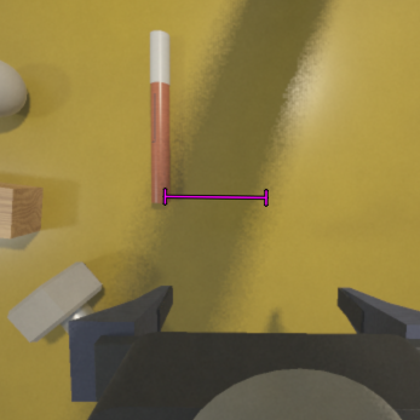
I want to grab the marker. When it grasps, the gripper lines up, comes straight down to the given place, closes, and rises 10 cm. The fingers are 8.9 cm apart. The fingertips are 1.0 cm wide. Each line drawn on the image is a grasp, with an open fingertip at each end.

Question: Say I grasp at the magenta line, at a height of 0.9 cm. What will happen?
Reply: A finger hits the marker on the way in.
